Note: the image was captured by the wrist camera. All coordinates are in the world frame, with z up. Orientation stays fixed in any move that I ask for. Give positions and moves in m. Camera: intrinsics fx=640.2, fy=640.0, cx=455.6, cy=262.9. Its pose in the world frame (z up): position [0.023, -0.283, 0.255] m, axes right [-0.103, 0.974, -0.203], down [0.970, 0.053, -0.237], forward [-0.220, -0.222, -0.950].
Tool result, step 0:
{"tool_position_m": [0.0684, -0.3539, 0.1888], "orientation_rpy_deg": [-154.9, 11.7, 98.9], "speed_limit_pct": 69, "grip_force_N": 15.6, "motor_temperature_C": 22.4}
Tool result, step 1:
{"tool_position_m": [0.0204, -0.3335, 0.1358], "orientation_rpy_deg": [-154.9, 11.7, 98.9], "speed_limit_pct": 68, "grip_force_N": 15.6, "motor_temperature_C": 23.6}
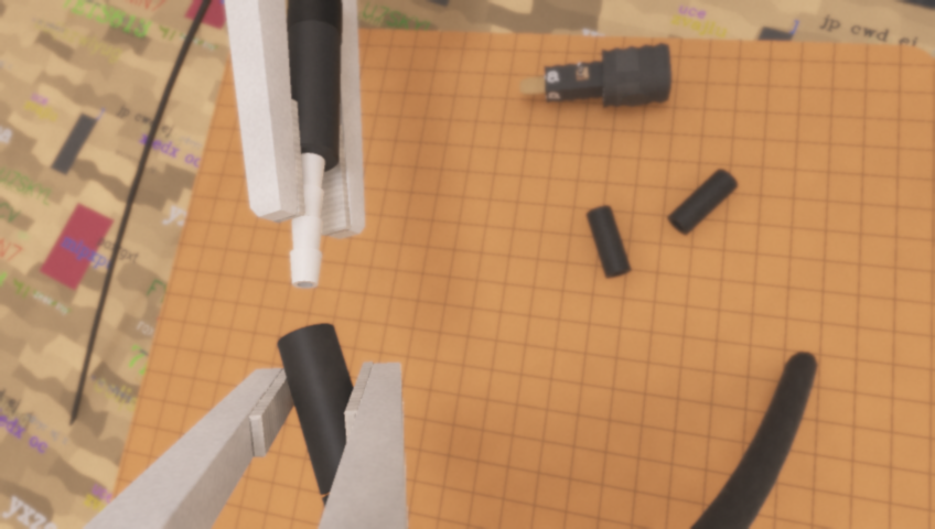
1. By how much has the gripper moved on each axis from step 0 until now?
[-0.0480, 0.0204, -0.0530]

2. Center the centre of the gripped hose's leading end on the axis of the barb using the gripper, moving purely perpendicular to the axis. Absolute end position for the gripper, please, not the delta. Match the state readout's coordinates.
[0.0201, -0.3329, 0.1381]
